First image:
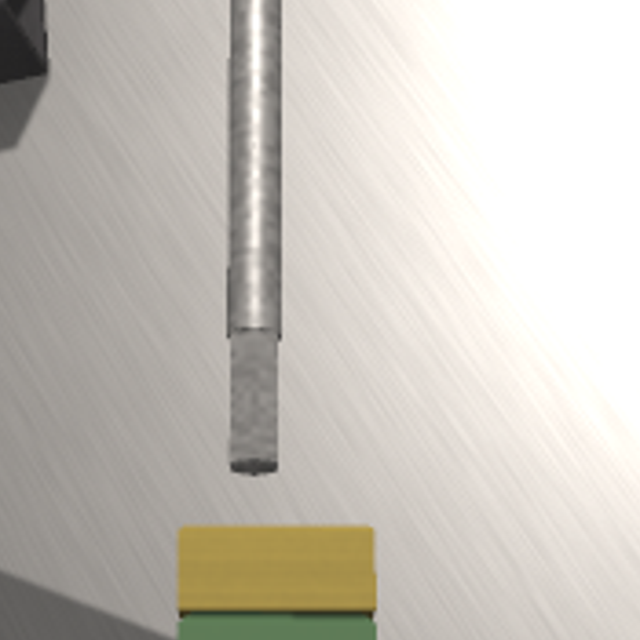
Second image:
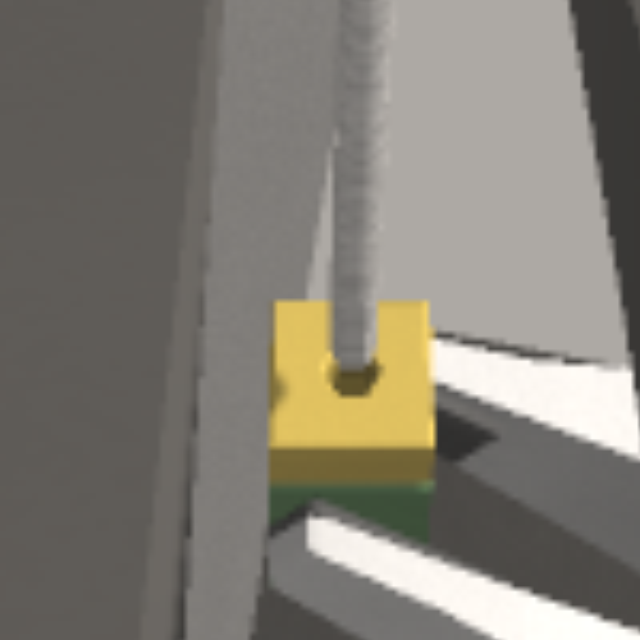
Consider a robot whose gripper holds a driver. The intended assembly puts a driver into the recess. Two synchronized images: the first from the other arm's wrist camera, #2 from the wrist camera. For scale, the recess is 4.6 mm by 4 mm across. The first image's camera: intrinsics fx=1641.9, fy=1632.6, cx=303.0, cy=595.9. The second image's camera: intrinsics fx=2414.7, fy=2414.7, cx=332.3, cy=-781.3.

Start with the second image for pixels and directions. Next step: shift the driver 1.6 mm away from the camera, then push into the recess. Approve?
Yes. It's already straight, so go ahead.
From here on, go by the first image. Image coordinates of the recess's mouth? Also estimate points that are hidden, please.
x=276, y=548
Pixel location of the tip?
x=253, y=469
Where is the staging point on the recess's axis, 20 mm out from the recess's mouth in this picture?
x=277, y=283
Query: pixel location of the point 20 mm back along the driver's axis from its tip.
x=255, y=209
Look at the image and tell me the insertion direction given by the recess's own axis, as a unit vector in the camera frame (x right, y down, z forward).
[0.00, 0.98, -0.21]
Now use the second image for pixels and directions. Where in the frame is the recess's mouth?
x=351, y=370
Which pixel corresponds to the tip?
x=352, y=350
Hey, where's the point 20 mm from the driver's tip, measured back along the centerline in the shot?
x=358, y=208
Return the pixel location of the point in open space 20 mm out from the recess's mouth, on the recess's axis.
x=356, y=232
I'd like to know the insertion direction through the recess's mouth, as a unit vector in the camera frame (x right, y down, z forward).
[-0.02, 0.82, 0.57]
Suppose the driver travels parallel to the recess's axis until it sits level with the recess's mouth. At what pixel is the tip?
x=351, y=388
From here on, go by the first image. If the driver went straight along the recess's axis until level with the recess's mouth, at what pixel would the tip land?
x=253, y=548
